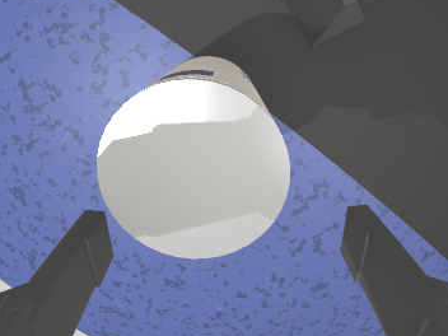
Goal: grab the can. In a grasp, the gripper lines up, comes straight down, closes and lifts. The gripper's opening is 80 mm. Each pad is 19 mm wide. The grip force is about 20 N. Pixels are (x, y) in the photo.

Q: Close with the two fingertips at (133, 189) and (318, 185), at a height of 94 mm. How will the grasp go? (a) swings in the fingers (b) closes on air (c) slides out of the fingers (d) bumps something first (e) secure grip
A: d
